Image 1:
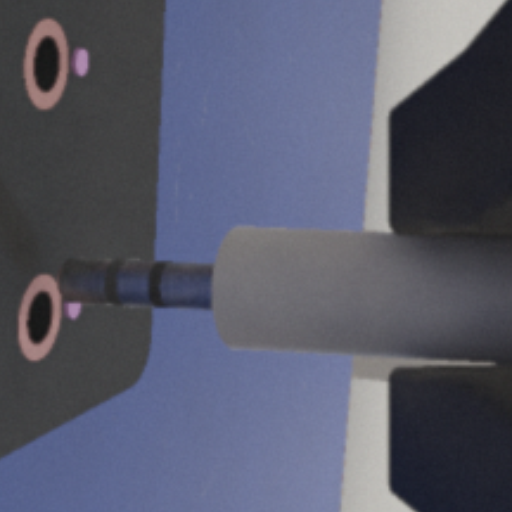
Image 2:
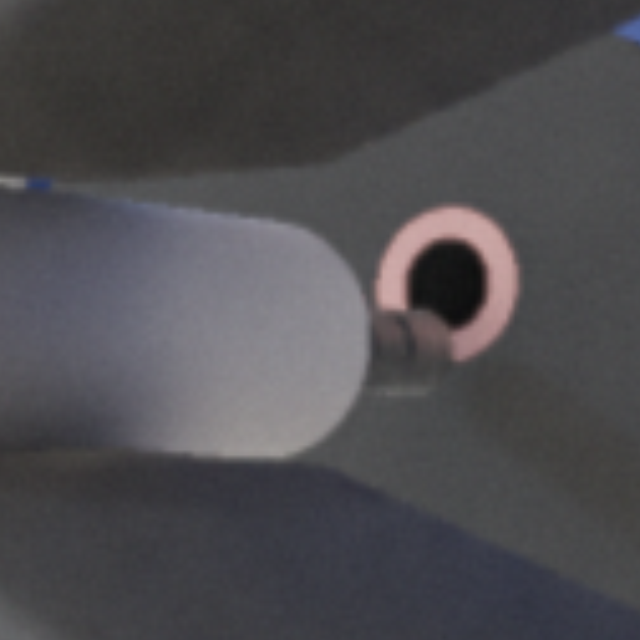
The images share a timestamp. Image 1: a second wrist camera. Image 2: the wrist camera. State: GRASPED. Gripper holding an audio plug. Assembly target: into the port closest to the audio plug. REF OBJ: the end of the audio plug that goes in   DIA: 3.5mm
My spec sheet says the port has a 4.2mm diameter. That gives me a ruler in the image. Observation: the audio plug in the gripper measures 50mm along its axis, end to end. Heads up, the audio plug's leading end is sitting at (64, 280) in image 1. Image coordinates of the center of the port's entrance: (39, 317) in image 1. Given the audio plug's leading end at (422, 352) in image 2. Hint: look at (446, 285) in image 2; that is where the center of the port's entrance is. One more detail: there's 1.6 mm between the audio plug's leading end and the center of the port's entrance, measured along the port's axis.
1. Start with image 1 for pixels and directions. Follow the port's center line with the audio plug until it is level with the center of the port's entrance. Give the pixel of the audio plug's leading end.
(44, 277)
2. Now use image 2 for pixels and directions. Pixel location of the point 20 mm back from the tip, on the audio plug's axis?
(185, 333)
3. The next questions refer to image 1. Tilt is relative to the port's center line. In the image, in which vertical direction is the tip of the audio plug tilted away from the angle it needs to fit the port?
Down
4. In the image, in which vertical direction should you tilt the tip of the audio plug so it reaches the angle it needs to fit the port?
Up
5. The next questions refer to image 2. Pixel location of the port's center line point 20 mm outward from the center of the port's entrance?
(191, 216)
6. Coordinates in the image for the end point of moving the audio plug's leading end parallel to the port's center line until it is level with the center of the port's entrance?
(441, 357)
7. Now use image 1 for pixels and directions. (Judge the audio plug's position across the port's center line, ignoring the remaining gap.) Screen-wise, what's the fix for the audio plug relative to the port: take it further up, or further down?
Take it further down on the screen.
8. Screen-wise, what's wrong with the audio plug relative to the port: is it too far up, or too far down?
It's too far up on the screen.
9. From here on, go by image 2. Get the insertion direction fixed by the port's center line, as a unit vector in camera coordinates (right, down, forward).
[0.58, 0.12, 0.80]
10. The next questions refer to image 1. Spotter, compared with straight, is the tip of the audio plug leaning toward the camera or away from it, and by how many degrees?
Away from the camera, 4°
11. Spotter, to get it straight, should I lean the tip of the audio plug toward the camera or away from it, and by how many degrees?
Toward the camera, 4°
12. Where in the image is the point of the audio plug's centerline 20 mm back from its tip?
(314, 291)
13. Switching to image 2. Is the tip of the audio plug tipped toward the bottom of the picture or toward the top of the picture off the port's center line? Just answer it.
up
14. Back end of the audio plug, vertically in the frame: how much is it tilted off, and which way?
4°, down
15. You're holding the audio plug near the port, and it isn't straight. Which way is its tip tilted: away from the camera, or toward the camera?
away
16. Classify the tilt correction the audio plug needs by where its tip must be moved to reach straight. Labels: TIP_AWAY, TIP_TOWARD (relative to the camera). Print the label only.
TIP_TOWARD
